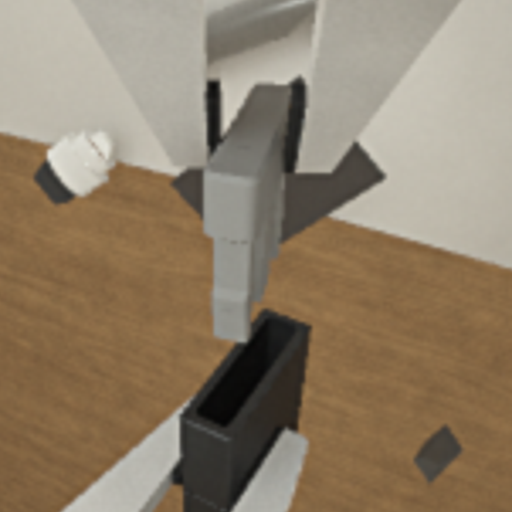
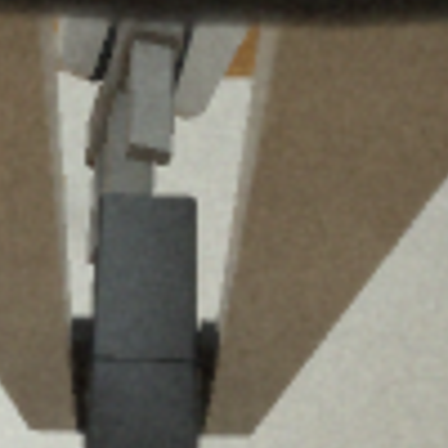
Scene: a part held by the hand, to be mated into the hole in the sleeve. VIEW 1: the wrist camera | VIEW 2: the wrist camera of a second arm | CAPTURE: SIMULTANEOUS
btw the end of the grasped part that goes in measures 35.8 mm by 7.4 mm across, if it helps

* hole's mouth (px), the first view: [249, 368]
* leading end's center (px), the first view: [248, 291]
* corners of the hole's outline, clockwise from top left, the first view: [268, 315], [299, 327], [227, 429], [192, 413]
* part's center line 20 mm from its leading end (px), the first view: [251, 218]
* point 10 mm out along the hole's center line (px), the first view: [251, 338]
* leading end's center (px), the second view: [127, 211]
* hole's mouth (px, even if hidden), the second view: [144, 284]
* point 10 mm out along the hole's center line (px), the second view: [145, 237]
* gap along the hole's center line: 19.6 mm
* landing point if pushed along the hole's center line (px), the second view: [123, 299]
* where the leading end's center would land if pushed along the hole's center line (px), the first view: [245, 352]
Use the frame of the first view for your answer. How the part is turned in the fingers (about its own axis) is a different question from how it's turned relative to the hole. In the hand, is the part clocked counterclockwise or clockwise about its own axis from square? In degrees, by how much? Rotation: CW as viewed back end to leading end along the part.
13 degrees clockwise
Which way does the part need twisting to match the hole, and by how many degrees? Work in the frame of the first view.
Clockwise, 14°
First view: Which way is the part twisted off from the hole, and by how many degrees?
Counterclockwise, 14°
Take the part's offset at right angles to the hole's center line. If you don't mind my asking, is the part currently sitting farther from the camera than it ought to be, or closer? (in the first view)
farther
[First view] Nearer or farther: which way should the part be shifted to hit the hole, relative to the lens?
Nearer
